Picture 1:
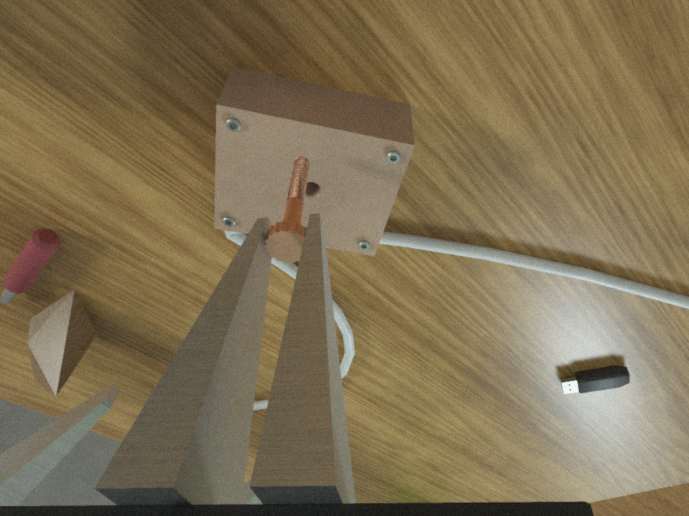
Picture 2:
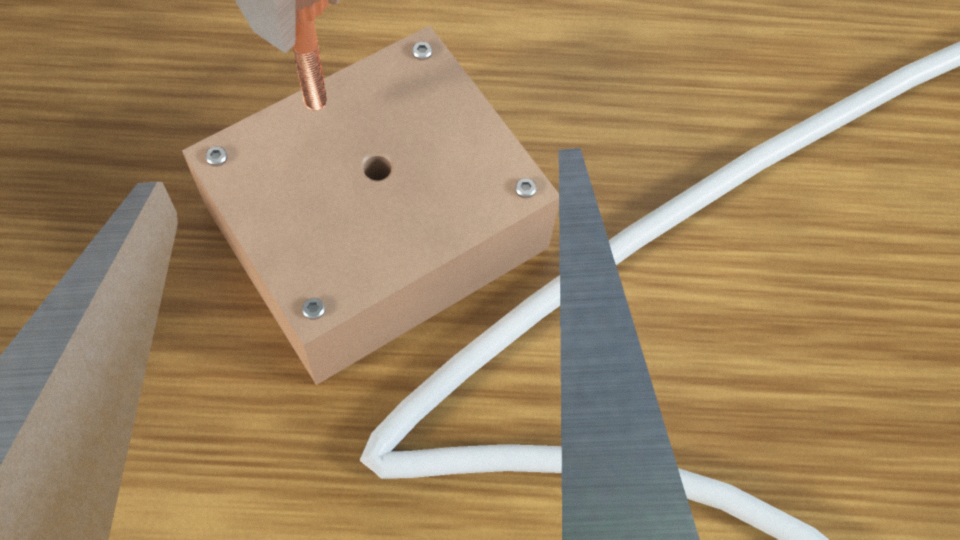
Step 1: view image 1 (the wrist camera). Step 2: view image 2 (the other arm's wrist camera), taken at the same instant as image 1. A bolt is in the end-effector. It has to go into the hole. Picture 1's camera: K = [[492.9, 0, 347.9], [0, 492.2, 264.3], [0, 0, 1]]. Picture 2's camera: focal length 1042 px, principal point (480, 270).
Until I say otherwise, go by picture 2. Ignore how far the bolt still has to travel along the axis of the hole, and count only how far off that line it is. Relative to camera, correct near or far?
Near

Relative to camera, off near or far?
Far

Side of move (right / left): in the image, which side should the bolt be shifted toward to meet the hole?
Right
